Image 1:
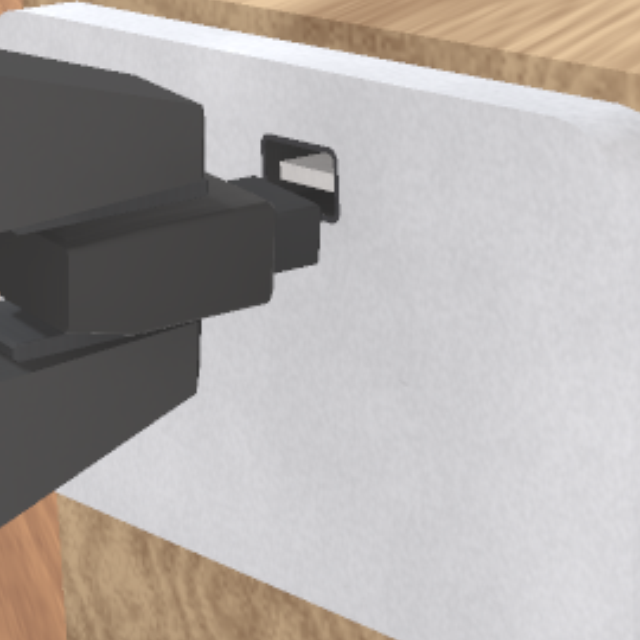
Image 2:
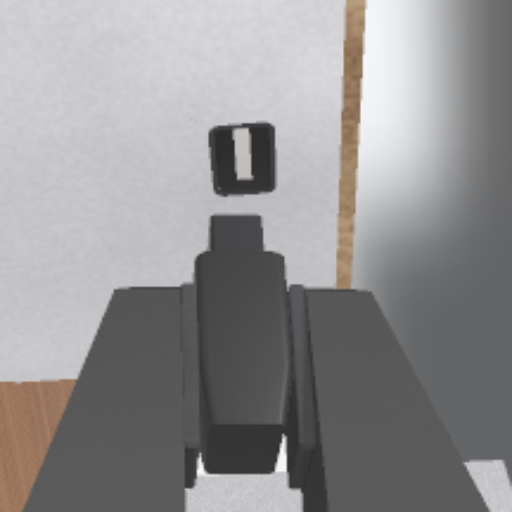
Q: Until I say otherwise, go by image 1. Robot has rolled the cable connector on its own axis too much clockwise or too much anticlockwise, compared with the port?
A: clockwise
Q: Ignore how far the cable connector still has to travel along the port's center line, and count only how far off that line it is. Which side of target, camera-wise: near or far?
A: Near.
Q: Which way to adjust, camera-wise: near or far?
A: Far.
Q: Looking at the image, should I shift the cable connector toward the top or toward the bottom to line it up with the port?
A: Shift it toward the top of the image.
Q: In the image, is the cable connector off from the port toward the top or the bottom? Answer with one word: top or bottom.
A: bottom
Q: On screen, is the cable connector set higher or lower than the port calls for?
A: lower
